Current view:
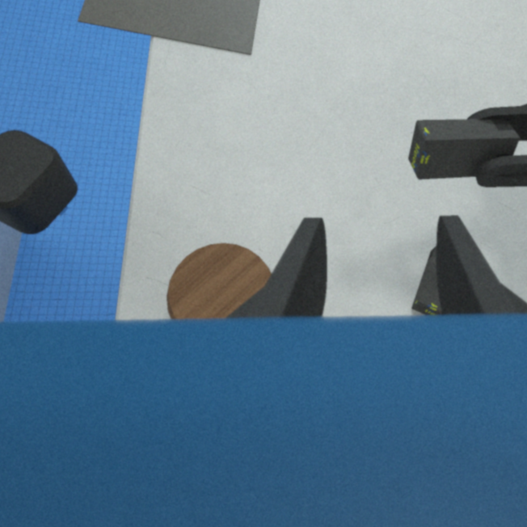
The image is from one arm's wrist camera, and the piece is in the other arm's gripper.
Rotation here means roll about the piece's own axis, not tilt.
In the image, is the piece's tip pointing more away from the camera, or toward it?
toward
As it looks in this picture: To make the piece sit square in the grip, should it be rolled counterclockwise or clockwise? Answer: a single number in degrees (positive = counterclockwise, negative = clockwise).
-23.4
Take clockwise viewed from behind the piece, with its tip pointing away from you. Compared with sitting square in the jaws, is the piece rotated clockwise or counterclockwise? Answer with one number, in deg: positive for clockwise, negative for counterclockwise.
23.4
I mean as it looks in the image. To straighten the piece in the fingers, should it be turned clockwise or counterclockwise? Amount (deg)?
clockwise, 23.4°
